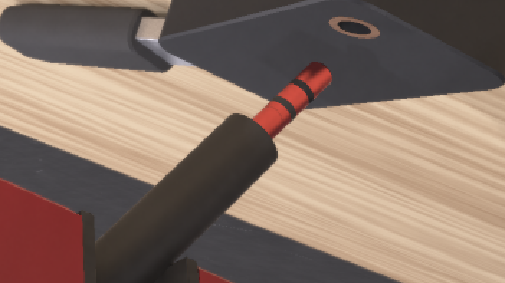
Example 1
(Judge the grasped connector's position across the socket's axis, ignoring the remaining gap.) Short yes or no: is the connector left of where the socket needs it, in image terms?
Yes
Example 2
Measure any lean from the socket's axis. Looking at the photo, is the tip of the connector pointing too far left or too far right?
It's pointing too far right.
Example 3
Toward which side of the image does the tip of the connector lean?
Right
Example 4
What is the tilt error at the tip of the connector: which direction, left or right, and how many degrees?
Right, 24°
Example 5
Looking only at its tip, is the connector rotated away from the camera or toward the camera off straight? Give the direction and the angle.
Away from the camera, 20°
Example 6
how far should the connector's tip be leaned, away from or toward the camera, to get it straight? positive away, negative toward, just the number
-20°
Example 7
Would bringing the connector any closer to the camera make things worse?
No
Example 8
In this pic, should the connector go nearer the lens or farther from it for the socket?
Nearer
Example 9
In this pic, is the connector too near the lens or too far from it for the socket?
Too far
